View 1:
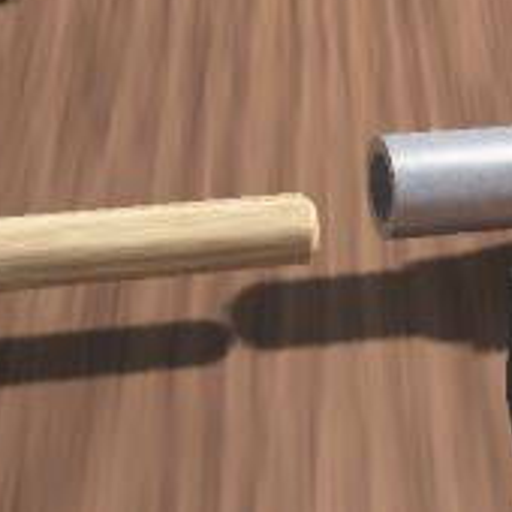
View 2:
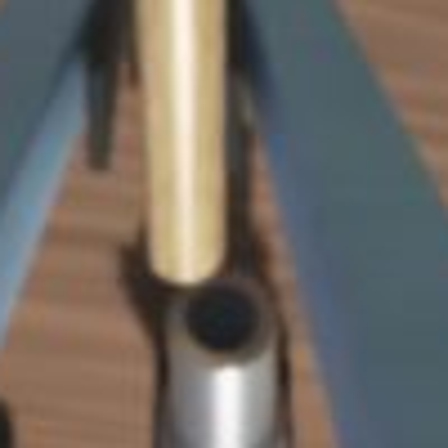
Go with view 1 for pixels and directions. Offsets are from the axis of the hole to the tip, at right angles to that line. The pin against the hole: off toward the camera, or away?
toward the camera
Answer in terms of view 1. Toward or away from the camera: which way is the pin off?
Toward the camera
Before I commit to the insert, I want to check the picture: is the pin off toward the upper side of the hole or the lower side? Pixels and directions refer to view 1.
It's off toward the lower side in the picture.
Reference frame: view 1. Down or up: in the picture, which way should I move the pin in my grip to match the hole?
up
